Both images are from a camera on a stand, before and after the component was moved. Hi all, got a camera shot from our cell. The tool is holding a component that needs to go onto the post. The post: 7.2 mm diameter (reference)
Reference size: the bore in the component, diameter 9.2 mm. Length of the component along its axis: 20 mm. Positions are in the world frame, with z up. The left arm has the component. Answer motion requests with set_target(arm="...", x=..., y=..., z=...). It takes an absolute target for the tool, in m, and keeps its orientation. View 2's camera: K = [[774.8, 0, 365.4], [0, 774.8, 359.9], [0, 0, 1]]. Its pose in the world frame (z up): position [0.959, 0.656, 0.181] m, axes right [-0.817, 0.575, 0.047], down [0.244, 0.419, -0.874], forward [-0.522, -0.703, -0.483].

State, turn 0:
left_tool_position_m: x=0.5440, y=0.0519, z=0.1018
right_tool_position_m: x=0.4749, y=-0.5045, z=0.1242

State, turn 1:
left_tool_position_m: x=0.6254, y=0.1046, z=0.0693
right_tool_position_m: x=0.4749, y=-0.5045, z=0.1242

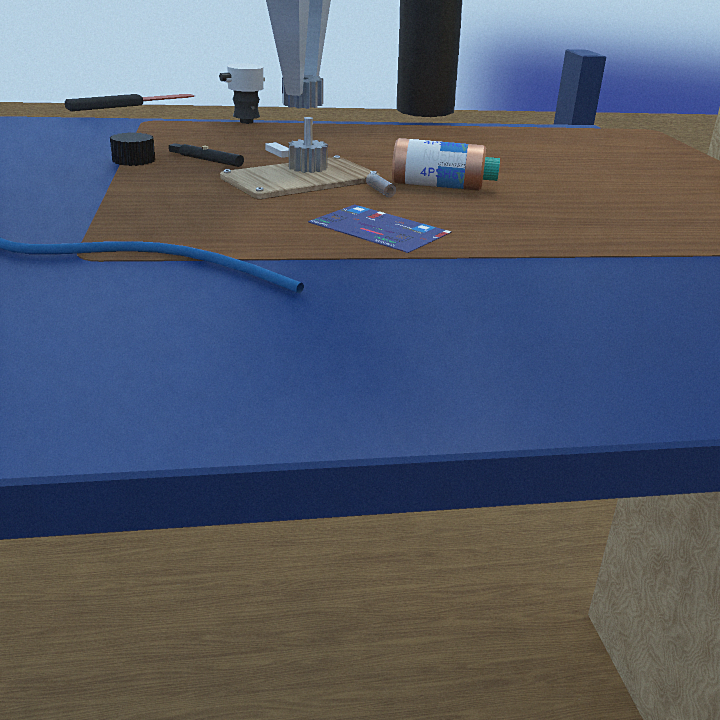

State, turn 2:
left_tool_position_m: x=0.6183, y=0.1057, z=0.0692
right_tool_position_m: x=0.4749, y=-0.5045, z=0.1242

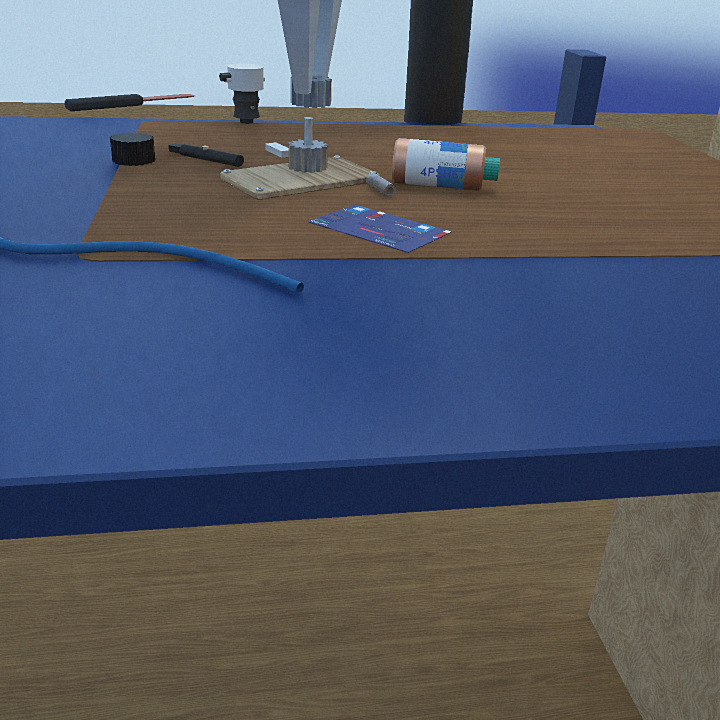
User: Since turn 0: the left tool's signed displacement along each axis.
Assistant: x=0.0743, y=0.0538, z=-0.0326
